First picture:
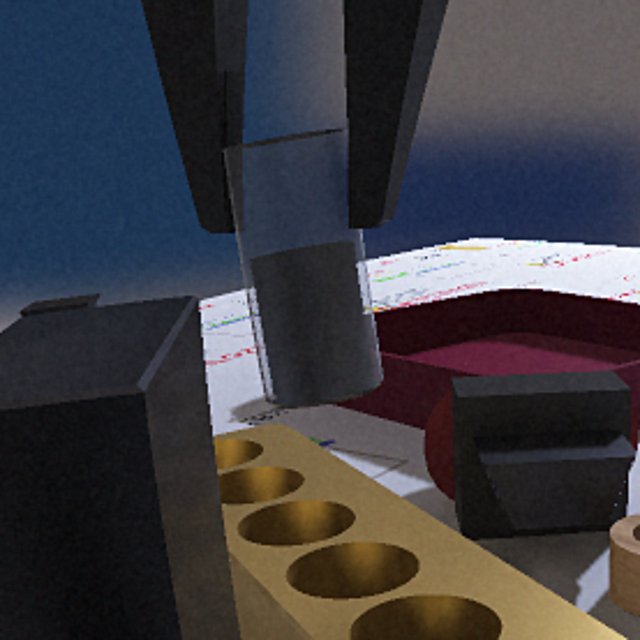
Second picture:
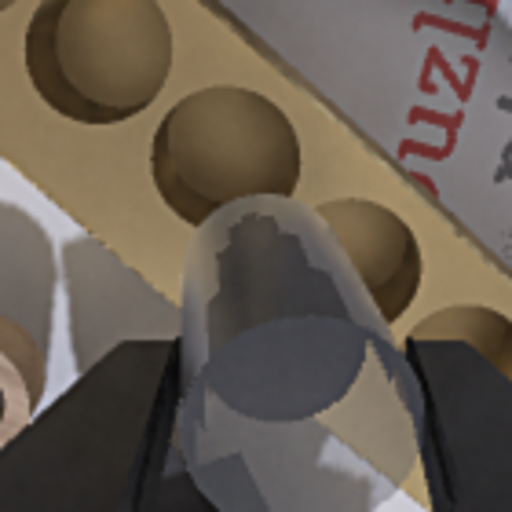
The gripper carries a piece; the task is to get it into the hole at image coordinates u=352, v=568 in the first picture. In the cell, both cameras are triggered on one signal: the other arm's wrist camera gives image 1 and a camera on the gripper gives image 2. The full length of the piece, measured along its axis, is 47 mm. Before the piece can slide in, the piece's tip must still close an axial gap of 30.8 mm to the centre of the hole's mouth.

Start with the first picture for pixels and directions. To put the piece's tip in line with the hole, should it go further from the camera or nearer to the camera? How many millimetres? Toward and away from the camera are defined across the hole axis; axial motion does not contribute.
11.7 mm nearer
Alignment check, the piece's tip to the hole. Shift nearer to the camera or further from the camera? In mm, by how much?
11.7 mm nearer
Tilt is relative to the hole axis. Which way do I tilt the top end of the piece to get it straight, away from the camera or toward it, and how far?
Toward the camera, 3 degrees
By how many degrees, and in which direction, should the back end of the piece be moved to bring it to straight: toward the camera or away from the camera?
3°, toward the camera
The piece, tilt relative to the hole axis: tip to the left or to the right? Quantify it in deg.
6 degrees right
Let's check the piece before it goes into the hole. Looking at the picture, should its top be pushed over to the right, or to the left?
Right
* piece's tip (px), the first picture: (325, 393)
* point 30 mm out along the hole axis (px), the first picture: (340, 413)
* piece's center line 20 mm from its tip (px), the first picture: (307, 287)
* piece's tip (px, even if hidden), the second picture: (263, 271)
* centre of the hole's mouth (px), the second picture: (225, 160)
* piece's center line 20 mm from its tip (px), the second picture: (276, 323)
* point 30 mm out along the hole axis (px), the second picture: (209, 202)
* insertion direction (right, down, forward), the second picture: [0.00, -0.32, 0.95]
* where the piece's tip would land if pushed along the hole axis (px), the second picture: (269, 216)
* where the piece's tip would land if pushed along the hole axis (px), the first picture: (337, 545)
